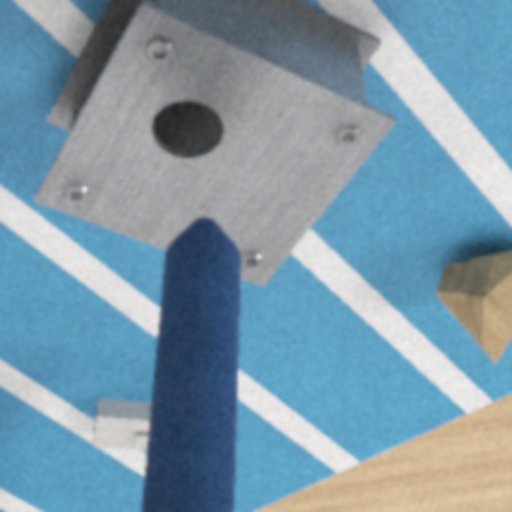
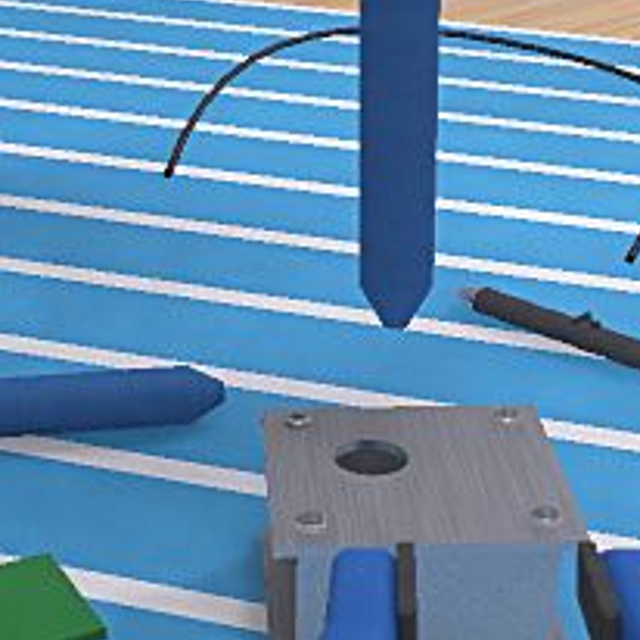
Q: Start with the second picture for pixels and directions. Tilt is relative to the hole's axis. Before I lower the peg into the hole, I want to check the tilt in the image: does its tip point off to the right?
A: Yes

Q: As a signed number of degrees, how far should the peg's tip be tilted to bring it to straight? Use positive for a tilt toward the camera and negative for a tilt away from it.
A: +2°

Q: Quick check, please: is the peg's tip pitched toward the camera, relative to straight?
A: No

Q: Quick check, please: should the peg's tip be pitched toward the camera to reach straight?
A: Yes

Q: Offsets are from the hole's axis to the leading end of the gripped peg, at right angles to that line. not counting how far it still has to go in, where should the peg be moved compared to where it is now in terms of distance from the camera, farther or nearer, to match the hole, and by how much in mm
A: nearer, 0.9 mm

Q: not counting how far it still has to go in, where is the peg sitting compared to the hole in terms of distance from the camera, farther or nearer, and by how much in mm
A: farther, 0.9 mm

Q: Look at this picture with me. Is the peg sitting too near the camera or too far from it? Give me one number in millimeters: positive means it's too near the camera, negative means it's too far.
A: -0.9 mm

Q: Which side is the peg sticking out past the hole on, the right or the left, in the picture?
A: right

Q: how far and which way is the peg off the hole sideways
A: 2.8 mm right

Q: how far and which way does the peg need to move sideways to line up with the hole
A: 2.8 mm left
